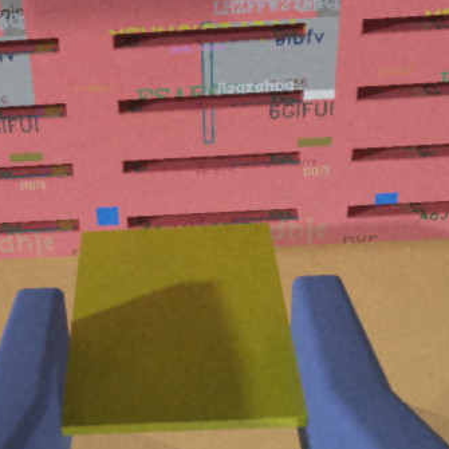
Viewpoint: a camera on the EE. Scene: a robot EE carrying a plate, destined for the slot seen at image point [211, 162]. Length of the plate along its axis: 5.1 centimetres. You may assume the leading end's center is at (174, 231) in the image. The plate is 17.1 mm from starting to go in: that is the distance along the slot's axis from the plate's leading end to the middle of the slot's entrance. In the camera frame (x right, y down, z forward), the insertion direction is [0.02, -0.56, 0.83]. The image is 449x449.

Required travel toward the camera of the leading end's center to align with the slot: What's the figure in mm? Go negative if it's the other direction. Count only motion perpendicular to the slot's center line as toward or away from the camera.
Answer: 5.0
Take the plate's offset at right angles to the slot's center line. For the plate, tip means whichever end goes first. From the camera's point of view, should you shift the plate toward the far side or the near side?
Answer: The near side
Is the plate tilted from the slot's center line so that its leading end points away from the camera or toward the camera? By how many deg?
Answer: toward, 2 degrees
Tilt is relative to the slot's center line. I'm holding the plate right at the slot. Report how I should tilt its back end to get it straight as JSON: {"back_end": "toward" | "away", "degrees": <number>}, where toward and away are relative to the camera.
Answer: {"back_end": "toward", "degrees": 2}
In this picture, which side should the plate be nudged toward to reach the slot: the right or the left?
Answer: It should be nudged toward the right.
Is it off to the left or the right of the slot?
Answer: left
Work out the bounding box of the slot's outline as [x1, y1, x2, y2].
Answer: [122, 151, 301, 173]
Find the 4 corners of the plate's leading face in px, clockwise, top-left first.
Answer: (81, 231), (268, 222), (268, 232), (82, 240)
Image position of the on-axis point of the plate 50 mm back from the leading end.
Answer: (183, 420)
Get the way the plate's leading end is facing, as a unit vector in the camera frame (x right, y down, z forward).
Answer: [0.01, -0.60, 0.80]
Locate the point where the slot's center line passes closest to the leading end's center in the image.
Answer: (217, 203)
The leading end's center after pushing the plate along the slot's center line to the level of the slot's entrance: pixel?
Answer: (172, 189)
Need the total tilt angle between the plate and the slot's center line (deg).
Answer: 2 degrees
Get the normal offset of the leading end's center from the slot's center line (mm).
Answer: 9.7 mm
